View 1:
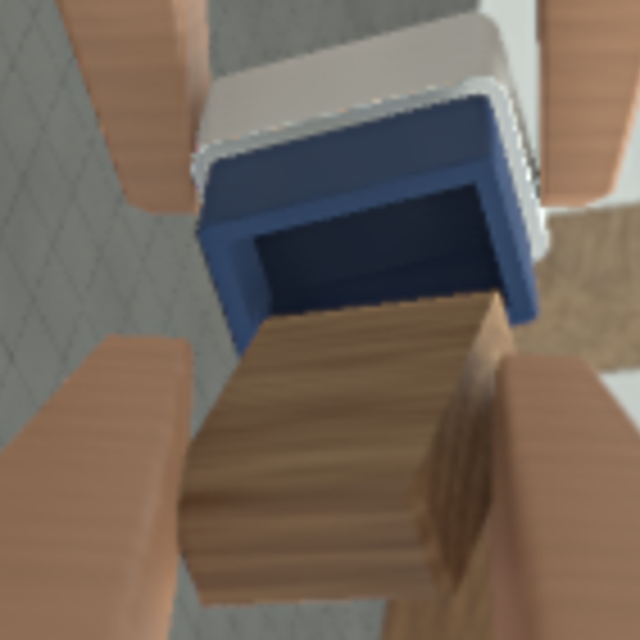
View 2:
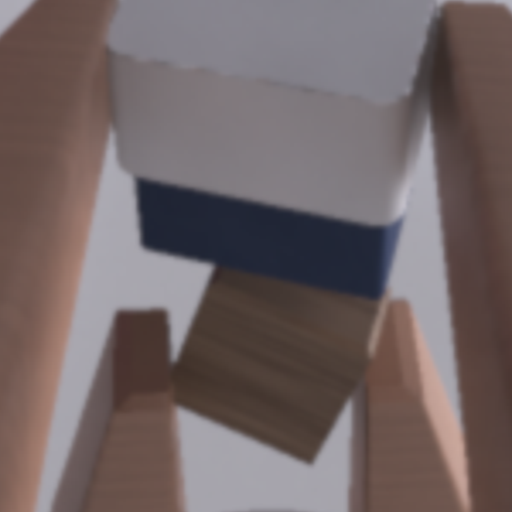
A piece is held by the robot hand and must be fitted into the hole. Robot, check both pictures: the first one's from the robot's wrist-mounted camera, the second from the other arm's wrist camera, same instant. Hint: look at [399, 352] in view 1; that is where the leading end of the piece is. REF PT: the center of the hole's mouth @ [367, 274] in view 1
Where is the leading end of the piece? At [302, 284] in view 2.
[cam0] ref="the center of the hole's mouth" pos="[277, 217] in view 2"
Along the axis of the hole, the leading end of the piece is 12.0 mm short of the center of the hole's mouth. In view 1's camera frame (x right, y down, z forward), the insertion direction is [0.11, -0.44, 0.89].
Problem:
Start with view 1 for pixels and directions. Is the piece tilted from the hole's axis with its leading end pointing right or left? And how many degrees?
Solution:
15 deg right
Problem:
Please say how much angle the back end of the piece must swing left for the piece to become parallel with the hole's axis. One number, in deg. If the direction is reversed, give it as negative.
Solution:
-15
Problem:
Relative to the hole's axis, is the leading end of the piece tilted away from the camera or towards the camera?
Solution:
Towards
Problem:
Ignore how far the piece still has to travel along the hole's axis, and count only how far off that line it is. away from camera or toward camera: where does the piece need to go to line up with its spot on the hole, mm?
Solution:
toward camera, 1 mm
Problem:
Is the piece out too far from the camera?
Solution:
Yes
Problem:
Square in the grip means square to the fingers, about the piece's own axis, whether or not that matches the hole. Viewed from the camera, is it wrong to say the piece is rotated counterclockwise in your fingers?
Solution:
No
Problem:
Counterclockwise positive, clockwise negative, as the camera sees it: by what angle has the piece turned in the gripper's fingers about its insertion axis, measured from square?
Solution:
20°
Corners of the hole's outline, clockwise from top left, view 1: [223, 243], [475, 182], [511, 306], [264, 362]
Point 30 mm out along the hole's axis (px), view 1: [362, 468]
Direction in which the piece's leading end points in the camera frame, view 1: [0.37, -0.49, 0.79]
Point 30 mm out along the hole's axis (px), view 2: [280, 386]
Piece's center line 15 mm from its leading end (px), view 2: [268, 355]
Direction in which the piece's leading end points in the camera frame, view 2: [0.20, -0.72, -0.67]
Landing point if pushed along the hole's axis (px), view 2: [301, 212]
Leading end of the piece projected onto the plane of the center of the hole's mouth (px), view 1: [398, 282]
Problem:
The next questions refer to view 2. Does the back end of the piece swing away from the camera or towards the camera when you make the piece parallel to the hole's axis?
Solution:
Towards
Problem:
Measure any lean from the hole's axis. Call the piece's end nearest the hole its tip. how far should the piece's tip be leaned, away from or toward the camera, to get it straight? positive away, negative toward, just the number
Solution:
+4°
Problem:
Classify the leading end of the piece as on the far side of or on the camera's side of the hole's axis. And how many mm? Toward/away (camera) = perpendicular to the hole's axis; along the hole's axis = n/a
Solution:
1 mm to the far side
